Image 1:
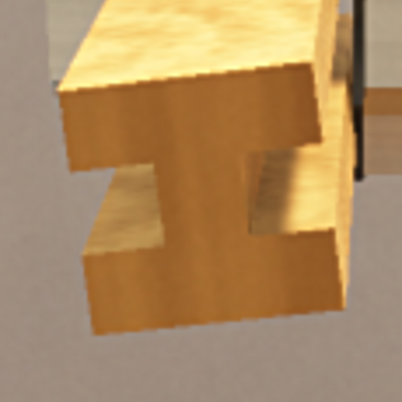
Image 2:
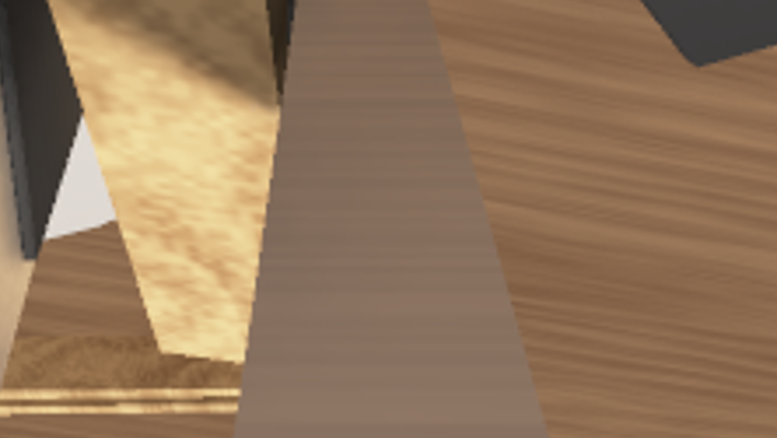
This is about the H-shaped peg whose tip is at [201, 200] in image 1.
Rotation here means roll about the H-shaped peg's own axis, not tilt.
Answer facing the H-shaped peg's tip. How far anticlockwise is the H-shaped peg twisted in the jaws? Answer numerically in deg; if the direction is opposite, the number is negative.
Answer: 8

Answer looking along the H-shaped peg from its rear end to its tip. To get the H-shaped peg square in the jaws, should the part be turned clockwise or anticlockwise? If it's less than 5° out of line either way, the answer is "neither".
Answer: Anticlockwise

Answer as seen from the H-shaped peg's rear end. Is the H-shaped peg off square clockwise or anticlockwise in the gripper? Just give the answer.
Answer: Clockwise
